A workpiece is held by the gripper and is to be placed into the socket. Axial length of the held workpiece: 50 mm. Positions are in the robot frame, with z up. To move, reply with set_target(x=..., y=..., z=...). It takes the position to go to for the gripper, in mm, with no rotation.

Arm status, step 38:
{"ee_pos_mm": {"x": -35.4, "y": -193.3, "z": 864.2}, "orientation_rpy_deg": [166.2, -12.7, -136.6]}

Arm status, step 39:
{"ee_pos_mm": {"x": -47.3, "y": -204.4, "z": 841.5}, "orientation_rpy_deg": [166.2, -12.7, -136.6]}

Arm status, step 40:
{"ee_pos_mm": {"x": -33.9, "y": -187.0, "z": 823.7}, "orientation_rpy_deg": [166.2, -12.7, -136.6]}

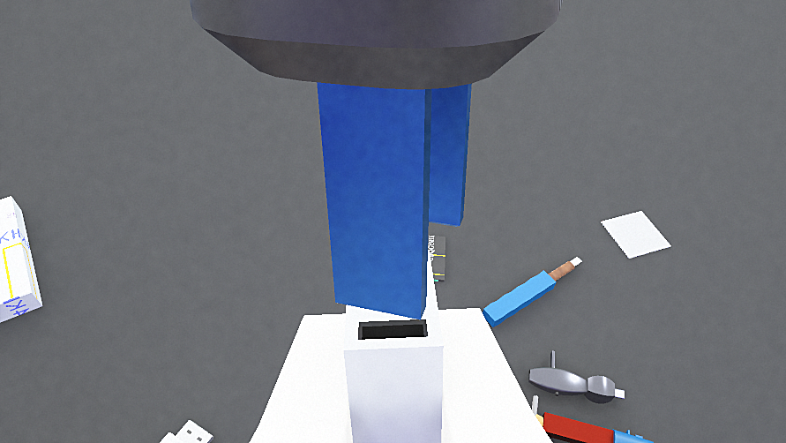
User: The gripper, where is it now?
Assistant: {"x": -33.9, "y": -187.0, "z": 823.7}
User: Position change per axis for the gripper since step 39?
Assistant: {"x": 13.4, "y": 17.4, "z": -17.8}
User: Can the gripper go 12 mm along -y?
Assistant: set_target(x=-33.9, y=-199.0, z=823.7)
